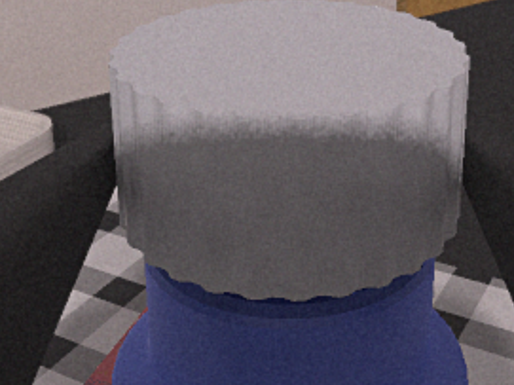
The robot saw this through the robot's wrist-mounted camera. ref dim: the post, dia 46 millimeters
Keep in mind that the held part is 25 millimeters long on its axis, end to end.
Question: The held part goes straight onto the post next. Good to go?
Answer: Yes. It's lined up and straight, so guide it straight on.
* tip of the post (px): [290, 232]
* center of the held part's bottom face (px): [290, 200]
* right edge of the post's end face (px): [428, 231]
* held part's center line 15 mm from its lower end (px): [289, 112]
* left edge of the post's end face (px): [151, 234]
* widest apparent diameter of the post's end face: 279 px
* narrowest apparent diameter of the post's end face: 149 px
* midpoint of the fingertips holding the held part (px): [289, 137]
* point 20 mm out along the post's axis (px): [289, 117]
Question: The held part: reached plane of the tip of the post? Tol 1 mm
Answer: no
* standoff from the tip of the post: 5.8 mm
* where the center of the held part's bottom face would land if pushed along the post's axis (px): [290, 233]
